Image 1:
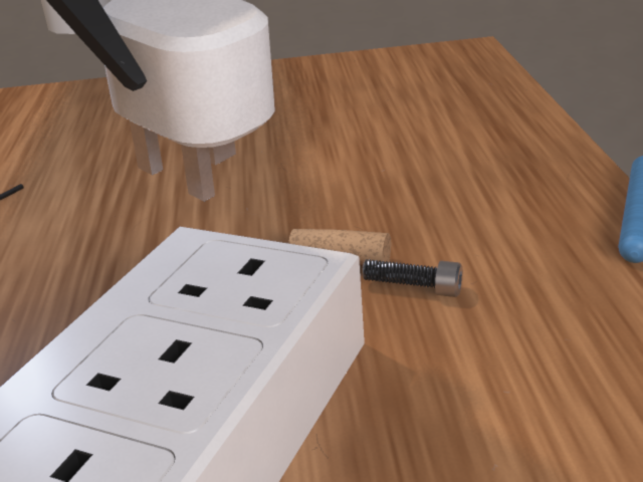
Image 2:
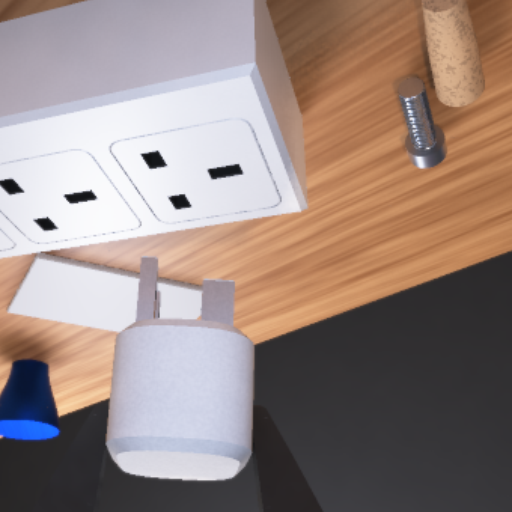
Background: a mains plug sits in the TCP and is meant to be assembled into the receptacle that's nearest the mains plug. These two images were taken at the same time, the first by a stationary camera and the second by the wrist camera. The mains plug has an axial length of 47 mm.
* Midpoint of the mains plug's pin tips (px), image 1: (201, 169)
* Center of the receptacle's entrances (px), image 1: (239, 279)
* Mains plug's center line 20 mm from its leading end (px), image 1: (192, 105)
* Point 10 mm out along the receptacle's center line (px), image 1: (235, 251)
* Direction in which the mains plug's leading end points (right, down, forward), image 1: [0.04, 0.82, 0.57]
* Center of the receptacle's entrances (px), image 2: (199, 176)
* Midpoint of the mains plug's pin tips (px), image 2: (189, 280)
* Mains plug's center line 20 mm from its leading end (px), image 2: (184, 356)
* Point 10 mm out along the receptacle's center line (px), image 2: (199, 206)
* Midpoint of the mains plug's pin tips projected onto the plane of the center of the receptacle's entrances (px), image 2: (190, 162)
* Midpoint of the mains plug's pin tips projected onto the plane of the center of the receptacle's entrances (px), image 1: (218, 276)
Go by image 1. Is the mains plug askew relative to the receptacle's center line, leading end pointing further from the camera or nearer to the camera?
Further
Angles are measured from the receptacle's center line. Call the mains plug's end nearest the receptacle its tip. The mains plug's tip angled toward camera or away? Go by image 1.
away
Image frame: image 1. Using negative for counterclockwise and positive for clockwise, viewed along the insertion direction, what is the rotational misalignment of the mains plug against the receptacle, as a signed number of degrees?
+19°
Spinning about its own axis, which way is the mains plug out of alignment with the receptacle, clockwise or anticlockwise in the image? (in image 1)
It's out clockwise.
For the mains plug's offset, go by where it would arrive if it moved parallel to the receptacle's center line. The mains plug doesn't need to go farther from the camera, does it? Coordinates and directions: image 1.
No, it doesn't.
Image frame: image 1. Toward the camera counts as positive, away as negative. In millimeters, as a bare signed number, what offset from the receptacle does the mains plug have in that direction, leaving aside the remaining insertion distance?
-4
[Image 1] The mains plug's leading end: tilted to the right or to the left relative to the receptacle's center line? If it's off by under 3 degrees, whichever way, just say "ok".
ok
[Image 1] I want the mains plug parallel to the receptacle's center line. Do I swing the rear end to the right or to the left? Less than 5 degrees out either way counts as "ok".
ok
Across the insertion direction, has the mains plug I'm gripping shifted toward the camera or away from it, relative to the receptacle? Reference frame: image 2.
It has shifted toward the camera.
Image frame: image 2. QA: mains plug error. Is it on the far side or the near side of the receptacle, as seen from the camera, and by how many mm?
Near side, 7 mm
